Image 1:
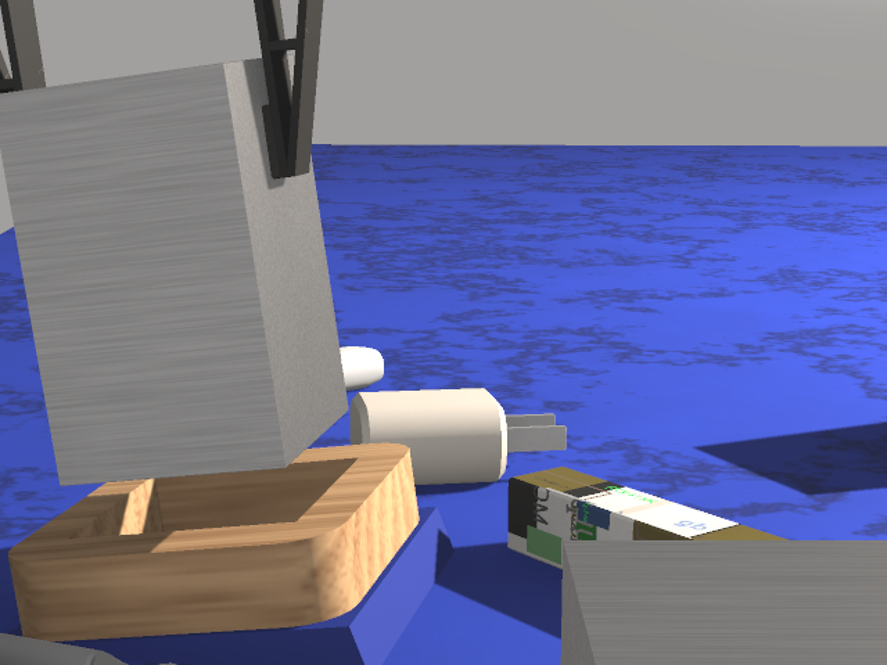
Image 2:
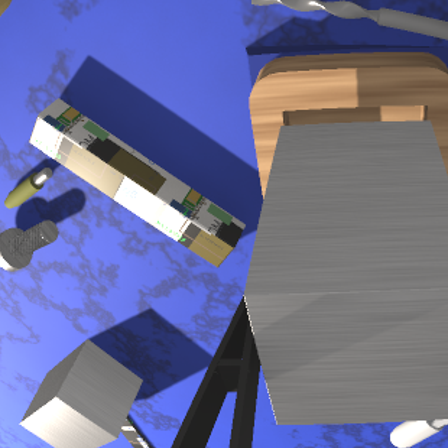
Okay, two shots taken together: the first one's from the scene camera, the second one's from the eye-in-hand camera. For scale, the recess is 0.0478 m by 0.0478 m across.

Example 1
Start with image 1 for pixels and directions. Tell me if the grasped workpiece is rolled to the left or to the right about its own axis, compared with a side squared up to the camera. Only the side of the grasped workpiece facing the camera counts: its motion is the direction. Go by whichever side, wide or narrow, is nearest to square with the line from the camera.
Left
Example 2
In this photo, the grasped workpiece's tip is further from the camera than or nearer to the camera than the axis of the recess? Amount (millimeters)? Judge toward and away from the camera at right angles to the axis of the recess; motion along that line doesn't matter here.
0 mm
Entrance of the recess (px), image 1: (220, 496)
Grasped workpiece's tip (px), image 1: (211, 446)
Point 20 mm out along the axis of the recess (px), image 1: (204, 402)
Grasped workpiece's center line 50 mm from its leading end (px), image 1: (172, 207)
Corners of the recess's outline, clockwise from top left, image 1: (66, 539), (154, 474), (359, 457), (296, 521)
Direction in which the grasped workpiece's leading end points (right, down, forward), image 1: [0.13, 0.98, 0.17]
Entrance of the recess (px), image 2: (357, 169)
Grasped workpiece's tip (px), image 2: (357, 185)
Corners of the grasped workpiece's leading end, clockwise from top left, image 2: (280, 125), (430, 120), (424, 238), (295, 243)
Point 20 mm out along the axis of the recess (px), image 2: (358, 200)
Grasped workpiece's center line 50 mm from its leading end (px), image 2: (361, 286)
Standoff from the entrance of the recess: 11 mm
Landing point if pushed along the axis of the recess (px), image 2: (357, 169)
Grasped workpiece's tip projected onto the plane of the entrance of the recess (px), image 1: (219, 496)
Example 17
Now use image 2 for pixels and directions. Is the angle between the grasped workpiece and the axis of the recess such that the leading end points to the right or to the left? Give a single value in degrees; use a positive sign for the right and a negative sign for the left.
0
